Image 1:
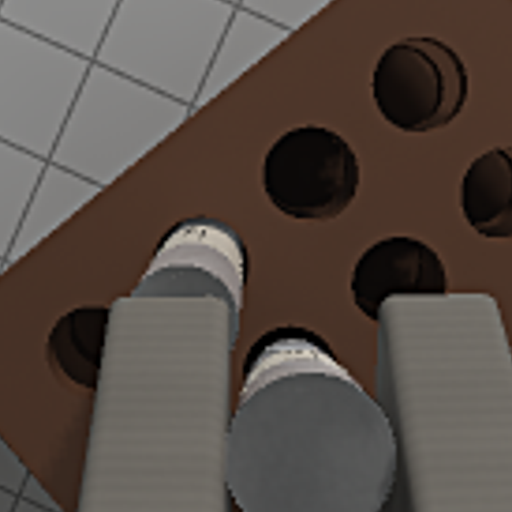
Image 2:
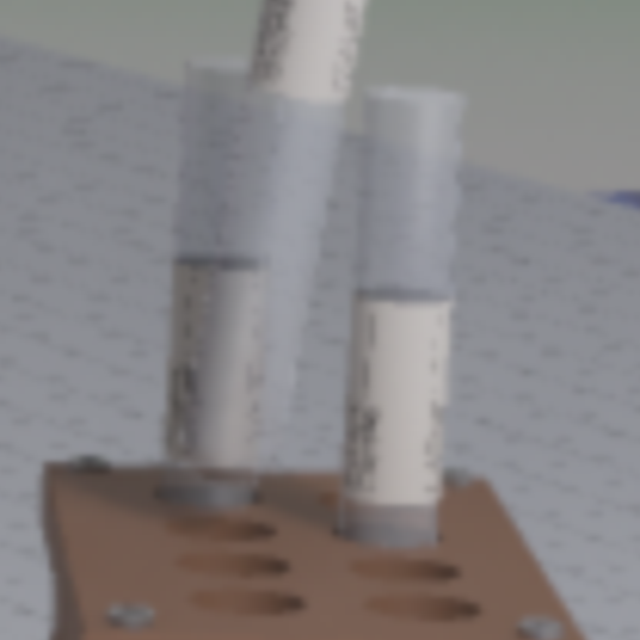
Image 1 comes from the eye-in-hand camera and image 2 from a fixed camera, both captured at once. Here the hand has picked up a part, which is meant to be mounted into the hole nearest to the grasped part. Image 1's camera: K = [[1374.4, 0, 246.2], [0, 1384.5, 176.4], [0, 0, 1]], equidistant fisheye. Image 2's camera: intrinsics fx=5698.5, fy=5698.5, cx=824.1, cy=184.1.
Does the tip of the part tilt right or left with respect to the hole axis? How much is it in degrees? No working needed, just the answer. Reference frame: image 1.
1° right

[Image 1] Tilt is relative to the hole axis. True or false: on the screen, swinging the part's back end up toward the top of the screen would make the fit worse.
True
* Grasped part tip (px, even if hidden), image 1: x=291, y=381
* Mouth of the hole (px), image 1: x=290, y=373
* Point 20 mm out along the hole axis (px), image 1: x=294, y=402
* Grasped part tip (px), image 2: x=223, y=481
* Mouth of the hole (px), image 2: x=220, y=529
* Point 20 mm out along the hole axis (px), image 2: x=230, y=364
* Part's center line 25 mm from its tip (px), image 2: x=261, y=280
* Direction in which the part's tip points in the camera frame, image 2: [-0.20, 0.96, 0.18]
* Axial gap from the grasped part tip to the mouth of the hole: 5.8 mm
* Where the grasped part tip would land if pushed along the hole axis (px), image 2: x=220, y=529
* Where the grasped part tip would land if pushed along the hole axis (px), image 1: x=290, y=373
